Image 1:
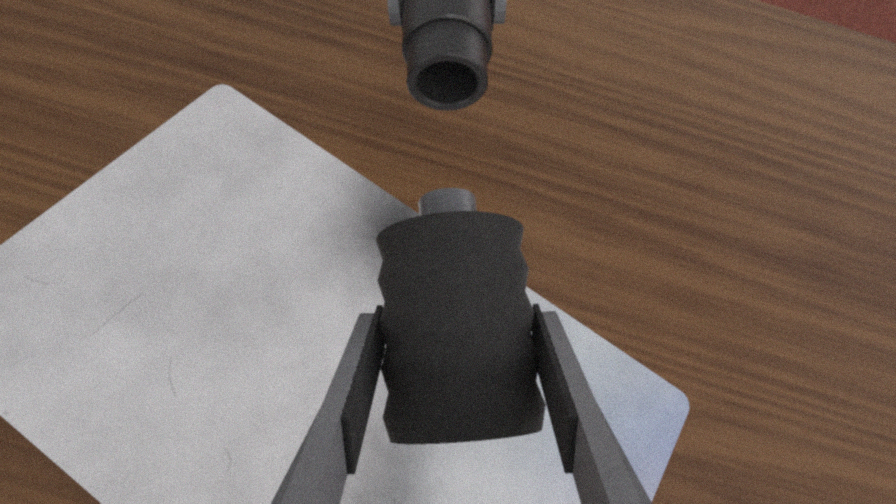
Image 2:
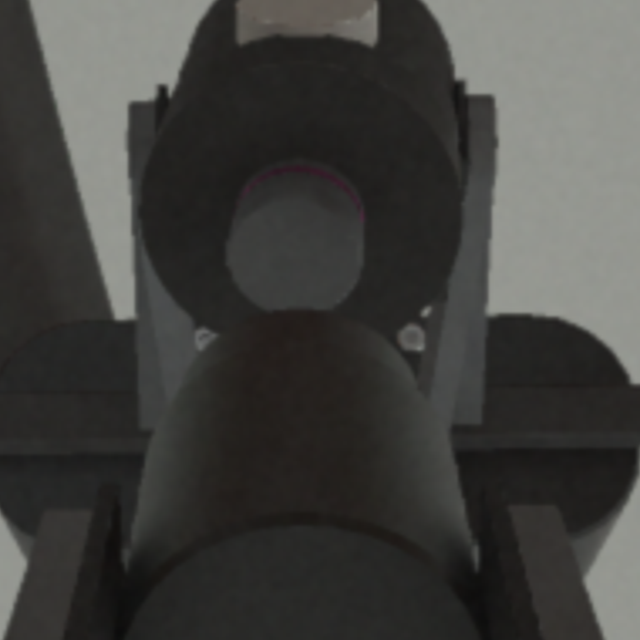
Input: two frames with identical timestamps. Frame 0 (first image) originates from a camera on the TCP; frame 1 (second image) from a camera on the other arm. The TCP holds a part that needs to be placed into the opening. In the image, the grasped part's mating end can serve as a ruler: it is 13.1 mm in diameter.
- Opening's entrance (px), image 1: (447,85)
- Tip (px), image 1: (446,199)
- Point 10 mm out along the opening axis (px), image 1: (447,118)
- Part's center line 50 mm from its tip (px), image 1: (465,429)
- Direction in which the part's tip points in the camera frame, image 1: [-0.08, -0.96, 0.28]
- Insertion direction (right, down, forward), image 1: [0.00, -0.92, 0.39]
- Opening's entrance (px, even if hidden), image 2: (298,423)
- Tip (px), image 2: (293,259)
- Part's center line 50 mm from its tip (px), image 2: (320,78)
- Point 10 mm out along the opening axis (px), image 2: (298,373)
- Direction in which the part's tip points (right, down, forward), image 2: [-0.08, 0.49, -0.87]
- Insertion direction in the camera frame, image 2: [-0.01, 0.38, -0.93]
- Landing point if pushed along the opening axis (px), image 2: (294,385)
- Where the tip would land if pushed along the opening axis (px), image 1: (446,94)

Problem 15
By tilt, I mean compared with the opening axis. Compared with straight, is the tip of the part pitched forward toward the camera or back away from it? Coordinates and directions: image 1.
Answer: The tip is pitched forward toward the camera.

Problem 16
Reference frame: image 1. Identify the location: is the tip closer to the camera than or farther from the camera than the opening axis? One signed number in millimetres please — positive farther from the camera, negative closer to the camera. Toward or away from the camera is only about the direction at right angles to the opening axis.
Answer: 3

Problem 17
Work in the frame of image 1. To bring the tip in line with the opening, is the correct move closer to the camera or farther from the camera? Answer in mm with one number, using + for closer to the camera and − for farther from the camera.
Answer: 3

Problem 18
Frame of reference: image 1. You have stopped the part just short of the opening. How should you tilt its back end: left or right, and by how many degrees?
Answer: Left, 4.1°

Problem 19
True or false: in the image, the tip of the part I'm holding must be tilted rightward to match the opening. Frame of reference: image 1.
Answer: True
